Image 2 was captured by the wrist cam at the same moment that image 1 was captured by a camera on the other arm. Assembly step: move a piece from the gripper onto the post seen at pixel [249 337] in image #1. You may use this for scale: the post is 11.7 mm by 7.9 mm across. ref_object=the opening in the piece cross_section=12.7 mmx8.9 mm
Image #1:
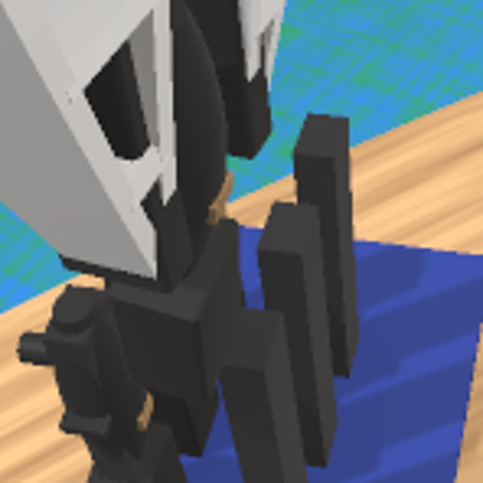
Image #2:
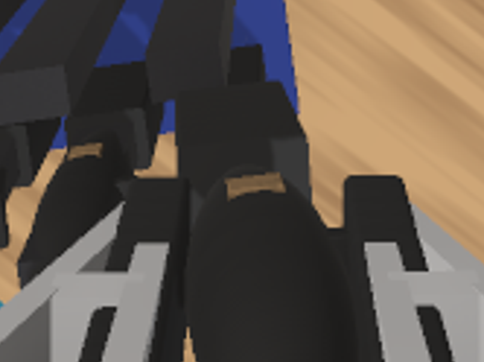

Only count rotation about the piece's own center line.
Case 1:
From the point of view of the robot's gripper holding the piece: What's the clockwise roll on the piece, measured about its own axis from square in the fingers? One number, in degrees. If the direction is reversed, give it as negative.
-4

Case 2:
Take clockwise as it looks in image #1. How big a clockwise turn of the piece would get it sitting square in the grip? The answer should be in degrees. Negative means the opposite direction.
4

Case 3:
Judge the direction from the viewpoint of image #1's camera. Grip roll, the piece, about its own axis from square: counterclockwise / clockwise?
counterclockwise

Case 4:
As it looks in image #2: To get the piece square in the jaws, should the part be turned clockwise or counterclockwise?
clockwise

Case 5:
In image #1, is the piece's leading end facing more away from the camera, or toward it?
away

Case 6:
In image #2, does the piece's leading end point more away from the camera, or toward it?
away
